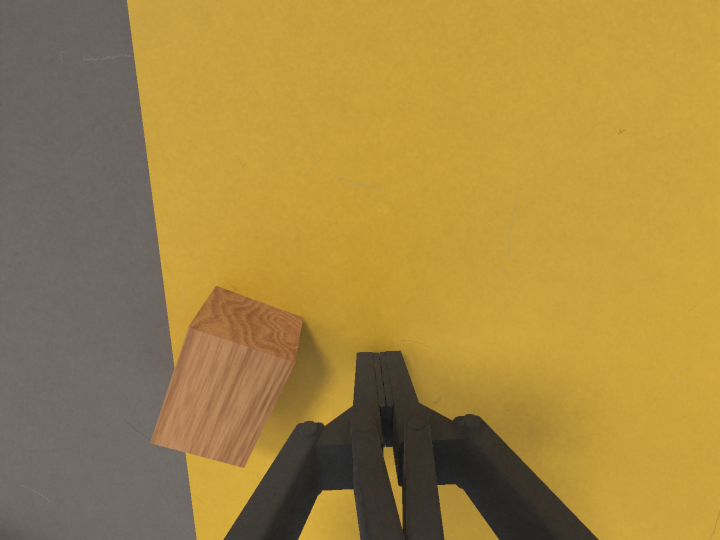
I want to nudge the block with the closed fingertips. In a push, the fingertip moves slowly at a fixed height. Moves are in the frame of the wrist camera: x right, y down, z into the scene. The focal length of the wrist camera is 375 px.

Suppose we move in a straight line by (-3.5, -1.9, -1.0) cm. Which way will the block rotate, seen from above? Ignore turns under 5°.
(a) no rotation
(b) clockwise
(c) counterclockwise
c

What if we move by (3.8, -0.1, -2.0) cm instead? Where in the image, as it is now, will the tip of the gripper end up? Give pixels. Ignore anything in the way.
(499, 384)
